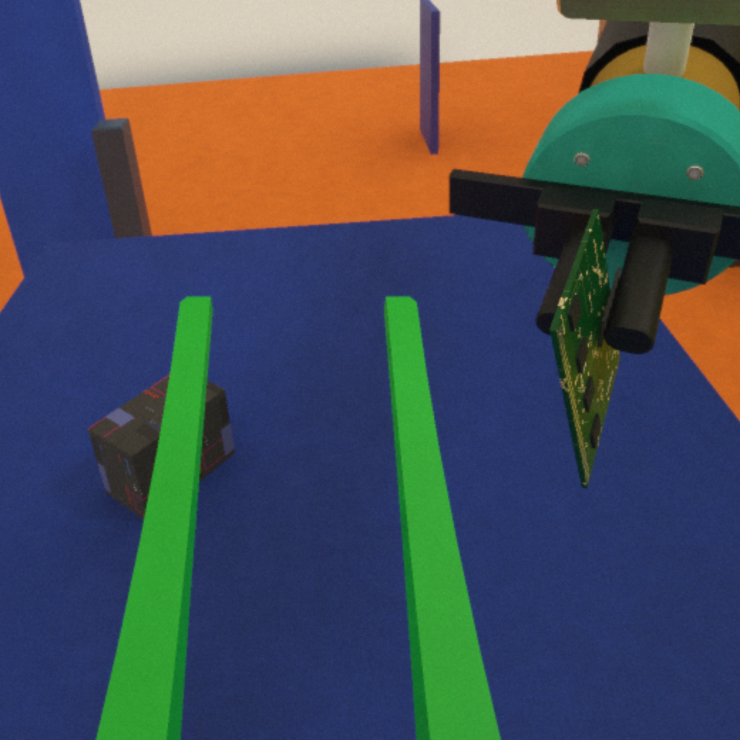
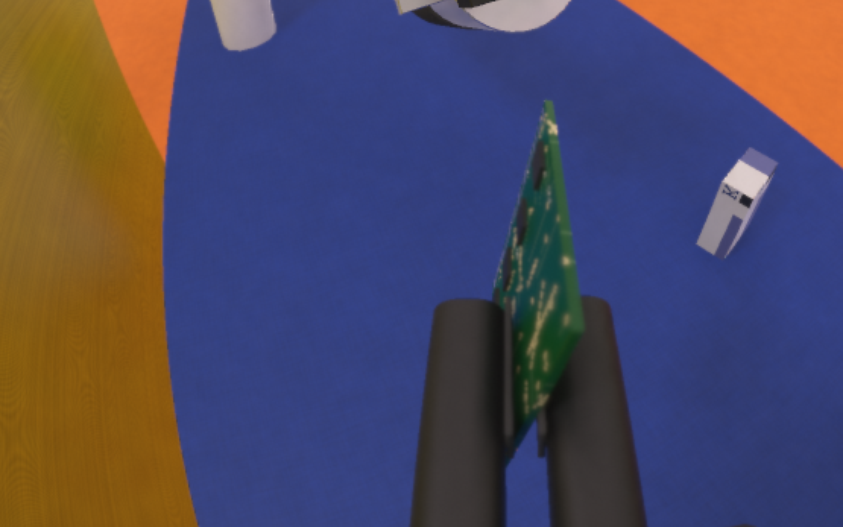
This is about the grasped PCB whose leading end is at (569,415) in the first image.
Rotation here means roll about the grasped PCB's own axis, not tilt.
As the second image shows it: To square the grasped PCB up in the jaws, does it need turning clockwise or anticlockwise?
anticlockwise
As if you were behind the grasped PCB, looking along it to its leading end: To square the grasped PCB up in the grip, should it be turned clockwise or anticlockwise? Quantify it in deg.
anticlockwise, 13 degrees
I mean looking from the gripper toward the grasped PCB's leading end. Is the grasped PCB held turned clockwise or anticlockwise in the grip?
clockwise
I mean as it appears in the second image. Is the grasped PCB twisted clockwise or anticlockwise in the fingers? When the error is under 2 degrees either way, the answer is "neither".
clockwise
